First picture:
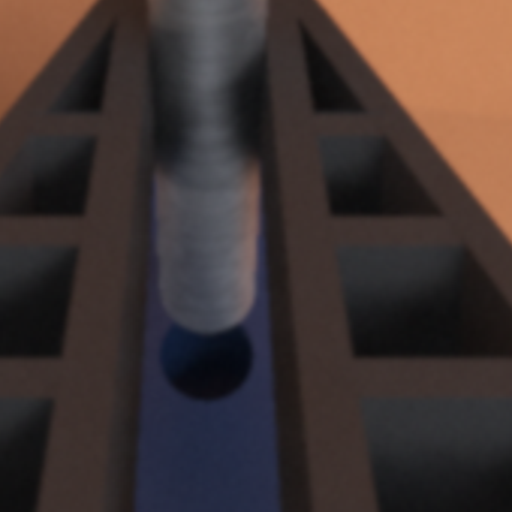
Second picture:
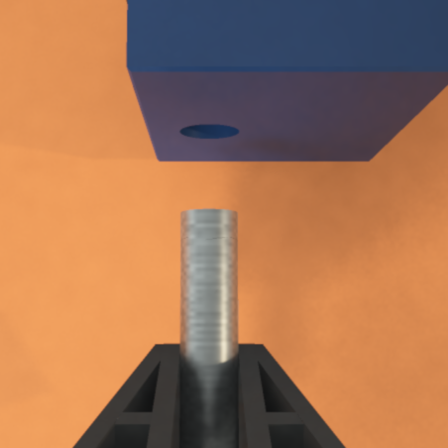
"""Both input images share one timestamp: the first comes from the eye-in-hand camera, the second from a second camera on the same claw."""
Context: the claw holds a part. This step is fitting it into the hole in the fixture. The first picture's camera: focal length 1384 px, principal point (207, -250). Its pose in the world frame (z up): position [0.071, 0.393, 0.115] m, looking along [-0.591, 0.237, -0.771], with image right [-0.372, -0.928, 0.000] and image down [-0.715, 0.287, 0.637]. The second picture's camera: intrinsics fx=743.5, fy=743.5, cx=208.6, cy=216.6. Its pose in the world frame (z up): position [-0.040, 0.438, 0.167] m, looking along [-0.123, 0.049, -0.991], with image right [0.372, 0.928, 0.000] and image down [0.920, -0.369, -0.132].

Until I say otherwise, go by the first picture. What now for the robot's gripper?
It's lined up and straight, so slide it straight in.
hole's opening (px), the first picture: (206, 354)
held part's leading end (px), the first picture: (207, 287)
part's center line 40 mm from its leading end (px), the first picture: (207, 49)
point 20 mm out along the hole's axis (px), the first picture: (206, 259)
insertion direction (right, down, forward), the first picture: [0.00, 0.77, 0.64]
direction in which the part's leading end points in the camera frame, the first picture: [0.00, 0.77, 0.64]
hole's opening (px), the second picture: (209, 131)
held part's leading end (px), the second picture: (209, 212)
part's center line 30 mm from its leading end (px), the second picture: (209, 386)
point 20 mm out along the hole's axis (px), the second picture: (209, 243)
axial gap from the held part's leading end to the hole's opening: 14.6 mm
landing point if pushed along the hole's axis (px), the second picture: (209, 131)
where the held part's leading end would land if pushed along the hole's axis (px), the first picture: (207, 355)
